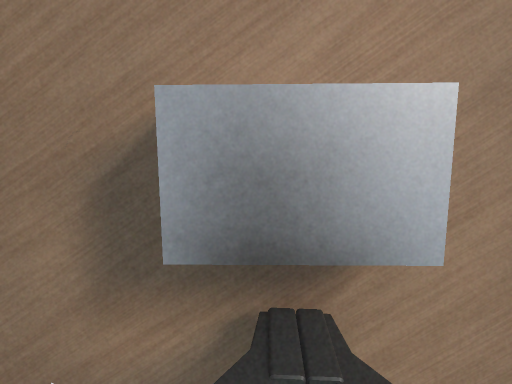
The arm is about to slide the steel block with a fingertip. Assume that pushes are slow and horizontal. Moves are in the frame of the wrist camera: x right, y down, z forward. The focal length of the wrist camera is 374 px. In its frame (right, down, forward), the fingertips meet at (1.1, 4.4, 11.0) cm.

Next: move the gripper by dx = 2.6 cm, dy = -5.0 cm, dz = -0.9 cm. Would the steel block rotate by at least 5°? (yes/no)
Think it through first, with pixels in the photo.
The push goes from (293, 341) to (395, 168).
In the photo, it goes mostly up.
The center of mass is at (298, 171).
The push's line passes right of the center of mass.
Pushing up, right of the center of mass, turns it counterclockwise.
Answer: yes
